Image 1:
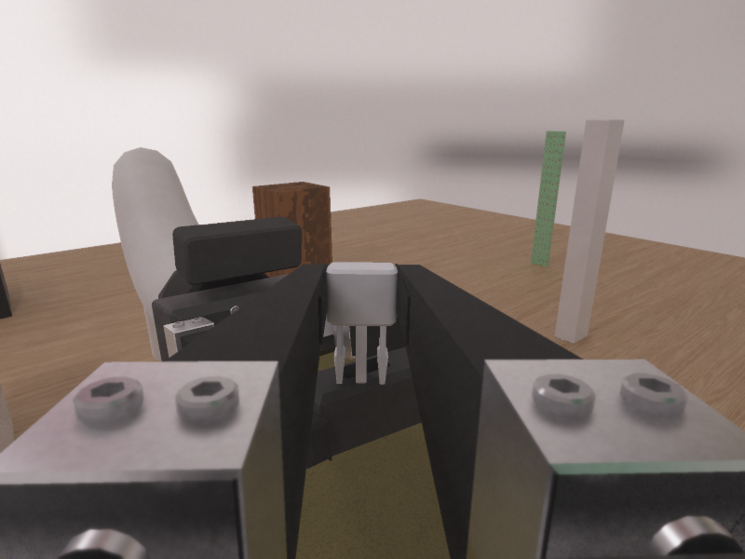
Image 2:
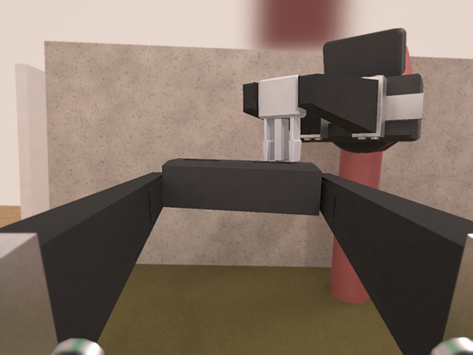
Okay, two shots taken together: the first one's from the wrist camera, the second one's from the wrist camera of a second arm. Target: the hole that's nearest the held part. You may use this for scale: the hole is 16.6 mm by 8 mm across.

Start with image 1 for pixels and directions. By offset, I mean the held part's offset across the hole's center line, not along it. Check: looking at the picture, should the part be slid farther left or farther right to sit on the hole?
Farther right
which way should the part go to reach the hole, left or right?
right
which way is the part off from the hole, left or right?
left
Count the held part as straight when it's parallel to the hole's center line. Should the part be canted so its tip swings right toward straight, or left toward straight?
Right
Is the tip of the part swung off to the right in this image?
No.
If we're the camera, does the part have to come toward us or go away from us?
away from us
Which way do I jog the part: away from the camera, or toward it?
away
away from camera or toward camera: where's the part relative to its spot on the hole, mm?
toward camera, 7.7 mm
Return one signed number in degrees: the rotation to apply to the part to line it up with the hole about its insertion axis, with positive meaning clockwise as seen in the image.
-29
